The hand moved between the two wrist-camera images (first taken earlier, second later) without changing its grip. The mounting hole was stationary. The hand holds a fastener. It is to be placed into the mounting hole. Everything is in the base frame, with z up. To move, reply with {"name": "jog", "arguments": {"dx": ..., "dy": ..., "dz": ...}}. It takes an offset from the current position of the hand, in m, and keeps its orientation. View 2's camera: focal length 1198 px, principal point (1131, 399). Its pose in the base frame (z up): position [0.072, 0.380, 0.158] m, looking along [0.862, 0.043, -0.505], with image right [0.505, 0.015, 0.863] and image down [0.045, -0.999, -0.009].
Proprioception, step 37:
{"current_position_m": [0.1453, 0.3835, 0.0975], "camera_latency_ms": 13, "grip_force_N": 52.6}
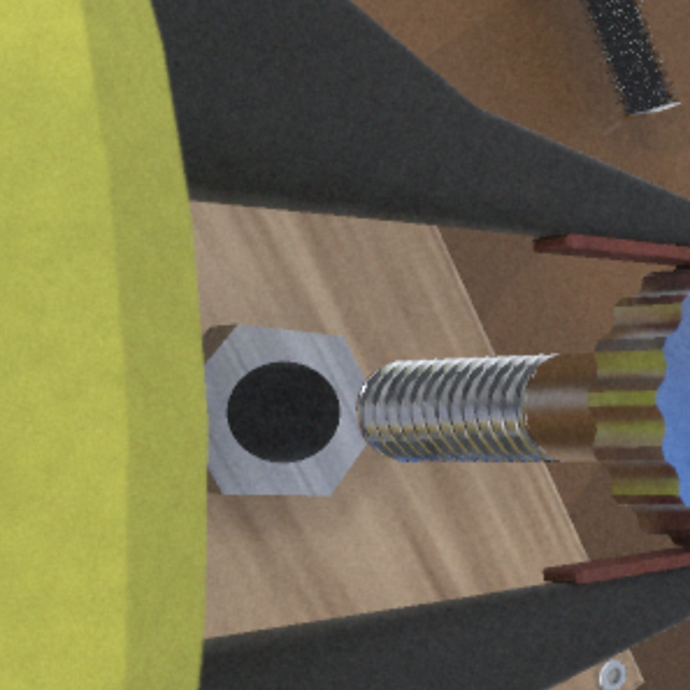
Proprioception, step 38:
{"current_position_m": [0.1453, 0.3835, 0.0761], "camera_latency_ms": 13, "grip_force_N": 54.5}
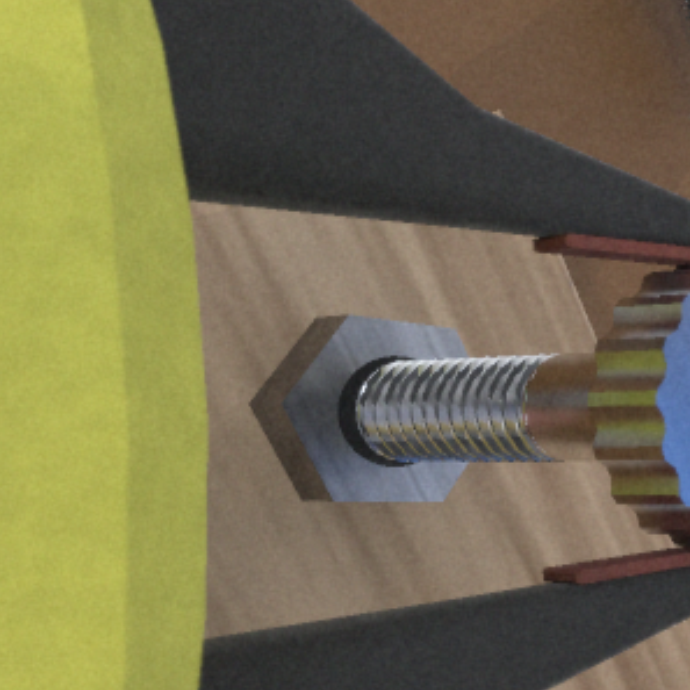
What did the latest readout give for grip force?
54.5 N
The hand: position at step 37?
[0.1453, 0.3835, 0.0975]
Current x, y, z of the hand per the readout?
[0.1453, 0.3835, 0.0761]
